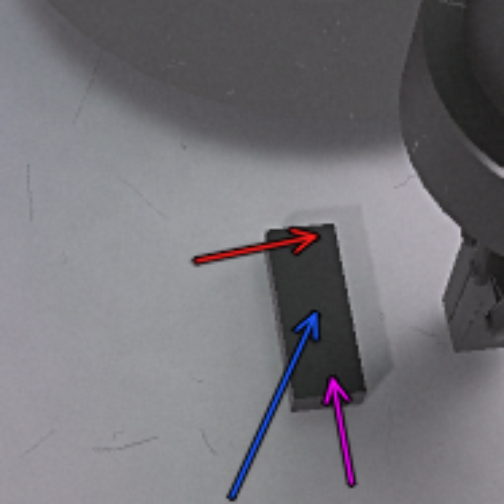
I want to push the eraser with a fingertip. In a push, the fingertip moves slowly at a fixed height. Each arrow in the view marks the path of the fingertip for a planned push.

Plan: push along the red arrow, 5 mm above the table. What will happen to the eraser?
It slides, and turns clockwise by about 40° (seen from above).
